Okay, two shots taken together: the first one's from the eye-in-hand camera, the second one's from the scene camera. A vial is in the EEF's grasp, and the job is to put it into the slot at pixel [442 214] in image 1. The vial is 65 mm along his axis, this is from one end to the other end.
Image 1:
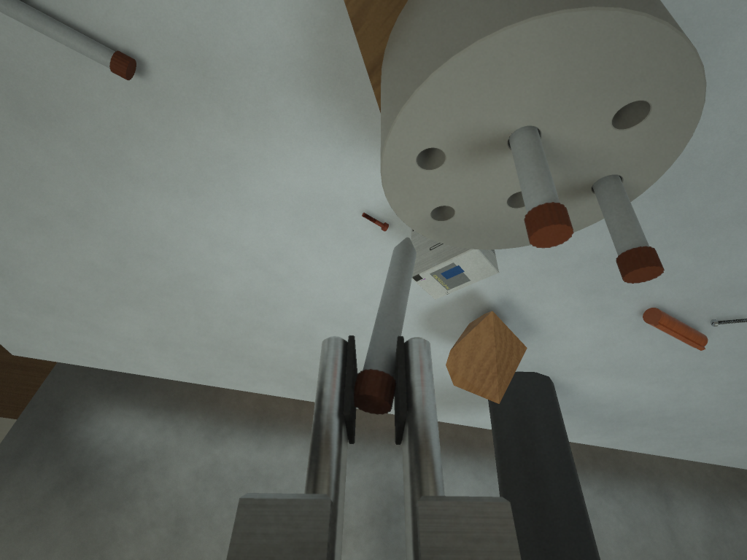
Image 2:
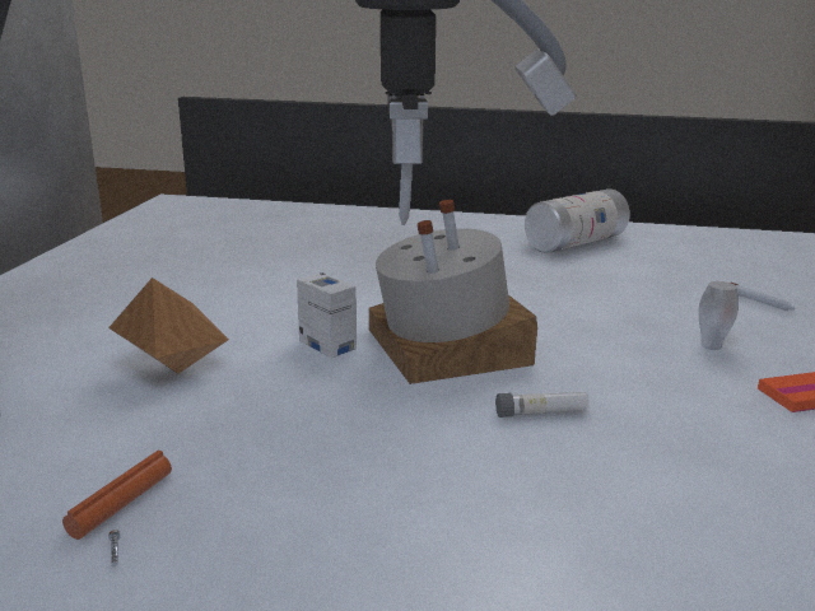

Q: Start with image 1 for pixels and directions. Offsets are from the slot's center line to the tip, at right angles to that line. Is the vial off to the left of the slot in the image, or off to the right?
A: It's off to the left.
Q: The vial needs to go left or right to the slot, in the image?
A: Right
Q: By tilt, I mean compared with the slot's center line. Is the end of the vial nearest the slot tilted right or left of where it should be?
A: right
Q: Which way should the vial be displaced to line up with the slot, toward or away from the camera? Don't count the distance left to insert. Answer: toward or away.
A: away
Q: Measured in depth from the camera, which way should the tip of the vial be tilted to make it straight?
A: Toward the camera
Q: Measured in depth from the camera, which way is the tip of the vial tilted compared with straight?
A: Away from the camera
